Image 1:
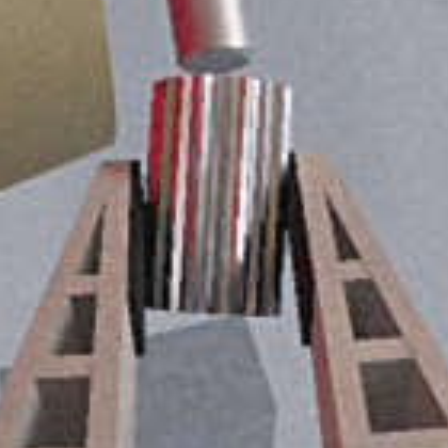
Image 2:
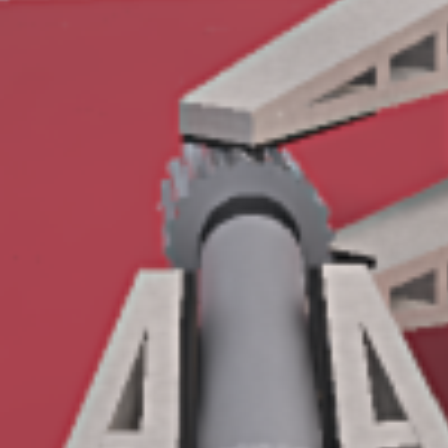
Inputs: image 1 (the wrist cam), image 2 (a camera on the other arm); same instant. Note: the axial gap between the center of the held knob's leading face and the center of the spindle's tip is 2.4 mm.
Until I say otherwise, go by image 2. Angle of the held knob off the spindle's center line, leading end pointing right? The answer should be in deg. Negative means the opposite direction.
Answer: 4

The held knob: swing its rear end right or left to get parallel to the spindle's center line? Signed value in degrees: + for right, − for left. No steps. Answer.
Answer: 4

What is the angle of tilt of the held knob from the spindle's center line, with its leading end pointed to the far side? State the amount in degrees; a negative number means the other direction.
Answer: -12

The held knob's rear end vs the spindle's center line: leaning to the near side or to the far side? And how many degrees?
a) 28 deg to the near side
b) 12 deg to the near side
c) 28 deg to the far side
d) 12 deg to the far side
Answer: d
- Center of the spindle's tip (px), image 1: (217, 66)
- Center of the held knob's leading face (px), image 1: (222, 88)
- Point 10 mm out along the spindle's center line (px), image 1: (233, 161)
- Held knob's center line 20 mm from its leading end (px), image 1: (211, 286)
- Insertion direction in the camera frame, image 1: [-0.15, -0.98, 0.15]
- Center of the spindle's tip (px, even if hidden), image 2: (250, 257)
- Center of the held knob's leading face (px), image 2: (249, 244)
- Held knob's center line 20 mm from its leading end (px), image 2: (233, 203)
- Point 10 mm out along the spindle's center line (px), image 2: (248, 210)
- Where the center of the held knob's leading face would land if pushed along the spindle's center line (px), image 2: (250, 256)
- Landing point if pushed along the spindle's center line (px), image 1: (219, 66)

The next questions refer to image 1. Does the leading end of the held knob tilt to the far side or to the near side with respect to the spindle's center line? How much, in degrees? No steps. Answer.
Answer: Near side, 4 deg

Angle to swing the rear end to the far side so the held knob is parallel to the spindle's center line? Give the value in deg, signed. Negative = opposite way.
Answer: -4
